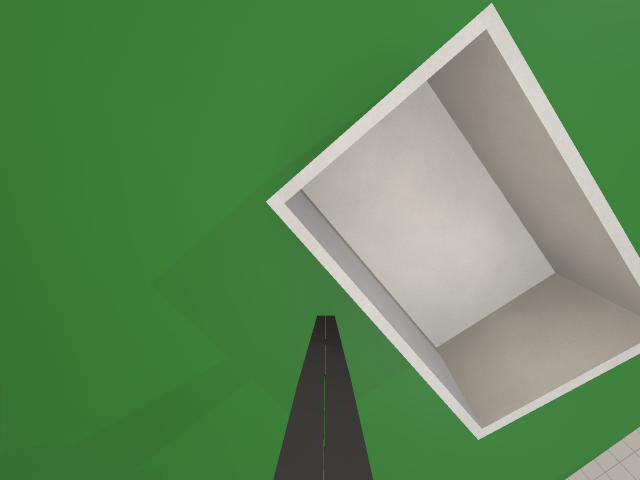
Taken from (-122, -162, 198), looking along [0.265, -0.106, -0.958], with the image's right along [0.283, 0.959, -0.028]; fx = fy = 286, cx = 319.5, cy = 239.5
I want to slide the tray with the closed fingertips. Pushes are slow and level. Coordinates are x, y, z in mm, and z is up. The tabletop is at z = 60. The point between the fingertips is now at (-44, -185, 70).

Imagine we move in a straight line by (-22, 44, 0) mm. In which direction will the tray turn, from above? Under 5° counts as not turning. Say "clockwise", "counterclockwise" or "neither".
neither

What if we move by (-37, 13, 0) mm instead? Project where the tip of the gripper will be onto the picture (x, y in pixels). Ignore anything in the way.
(330, 248)
